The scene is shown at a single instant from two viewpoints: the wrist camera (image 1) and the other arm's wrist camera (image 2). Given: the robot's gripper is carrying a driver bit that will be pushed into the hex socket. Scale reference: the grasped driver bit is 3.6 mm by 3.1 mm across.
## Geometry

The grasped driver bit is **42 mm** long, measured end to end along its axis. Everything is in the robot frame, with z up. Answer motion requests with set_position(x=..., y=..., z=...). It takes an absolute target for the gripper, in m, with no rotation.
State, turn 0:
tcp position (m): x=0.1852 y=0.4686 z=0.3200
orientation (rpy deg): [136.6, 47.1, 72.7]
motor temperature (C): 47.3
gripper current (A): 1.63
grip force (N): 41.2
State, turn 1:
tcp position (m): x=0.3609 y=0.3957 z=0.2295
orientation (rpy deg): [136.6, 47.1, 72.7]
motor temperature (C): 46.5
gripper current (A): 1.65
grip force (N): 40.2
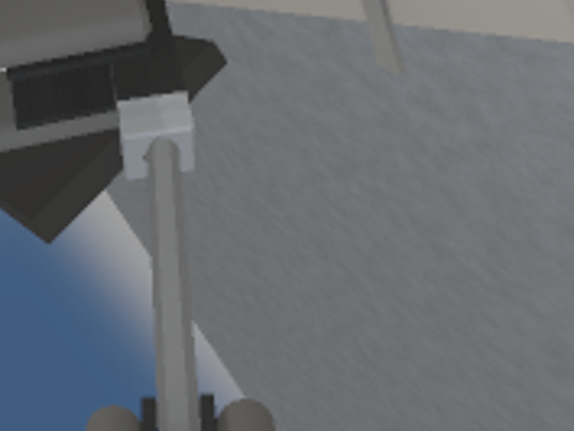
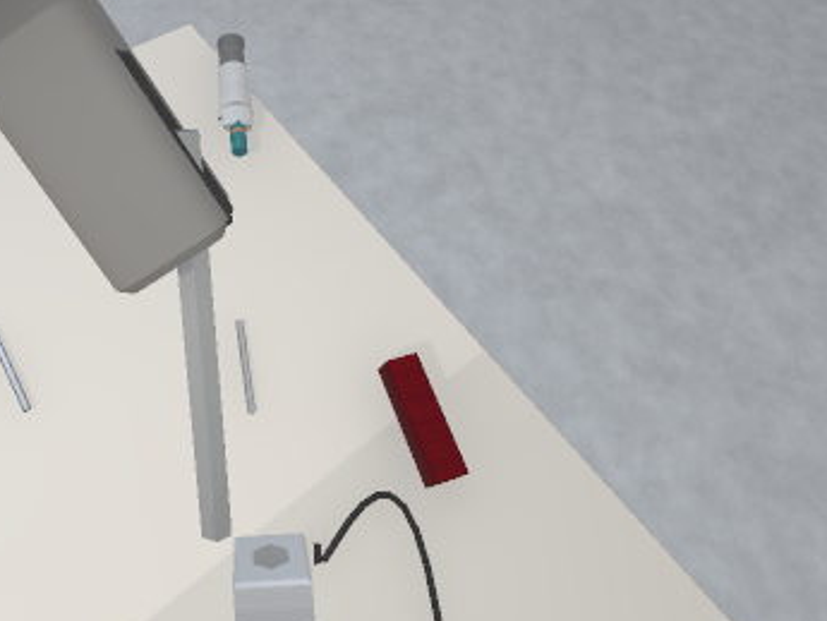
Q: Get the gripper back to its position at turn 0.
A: set_position(x=0.1852, y=0.4686, z=0.3200)
